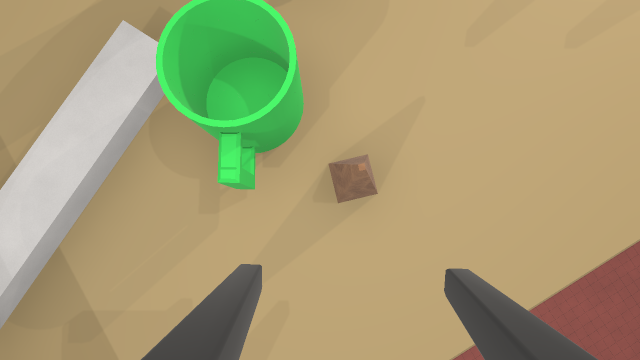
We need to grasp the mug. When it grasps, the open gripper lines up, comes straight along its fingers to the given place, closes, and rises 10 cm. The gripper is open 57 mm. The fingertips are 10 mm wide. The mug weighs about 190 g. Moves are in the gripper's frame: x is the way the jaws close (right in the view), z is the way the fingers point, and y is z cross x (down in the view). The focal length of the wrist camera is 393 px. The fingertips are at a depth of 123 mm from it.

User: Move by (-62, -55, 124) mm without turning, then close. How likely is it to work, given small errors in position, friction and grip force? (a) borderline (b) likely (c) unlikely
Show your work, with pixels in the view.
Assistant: Open fingertips: (191, 104) and (286, 106)
Their height above the table: 51 mm
Way in: a finger hits the mug at (170, 100).
Answer: c

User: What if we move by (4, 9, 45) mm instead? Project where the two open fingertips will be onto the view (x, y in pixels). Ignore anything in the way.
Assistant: (288, 253) and (421, 256)

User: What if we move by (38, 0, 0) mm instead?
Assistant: (383, 279) and (567, 283)
